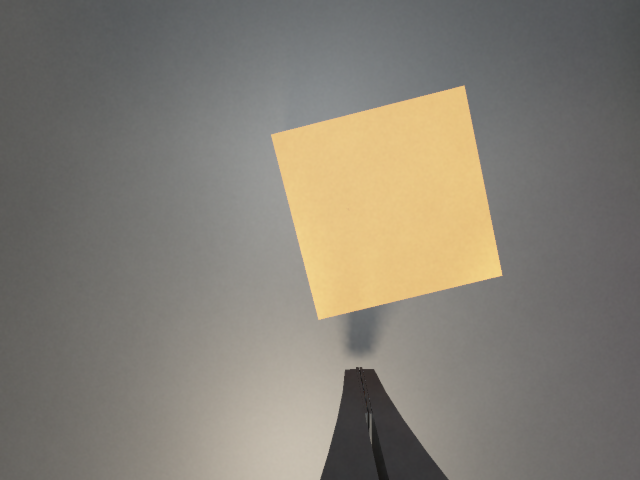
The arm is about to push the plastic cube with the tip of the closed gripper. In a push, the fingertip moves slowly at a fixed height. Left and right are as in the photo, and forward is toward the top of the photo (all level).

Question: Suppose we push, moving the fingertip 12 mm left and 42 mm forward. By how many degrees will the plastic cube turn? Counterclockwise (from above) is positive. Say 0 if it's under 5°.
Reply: -34

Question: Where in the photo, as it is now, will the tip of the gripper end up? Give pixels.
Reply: (314, 229)

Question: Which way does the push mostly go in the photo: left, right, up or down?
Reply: up

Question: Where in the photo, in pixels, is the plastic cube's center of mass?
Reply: (377, 199)
